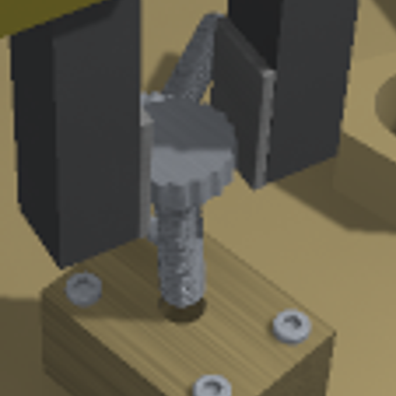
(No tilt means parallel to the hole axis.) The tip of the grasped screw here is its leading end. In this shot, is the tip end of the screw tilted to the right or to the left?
It's tilted to the right.
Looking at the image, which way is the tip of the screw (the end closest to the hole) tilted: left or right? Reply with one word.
right
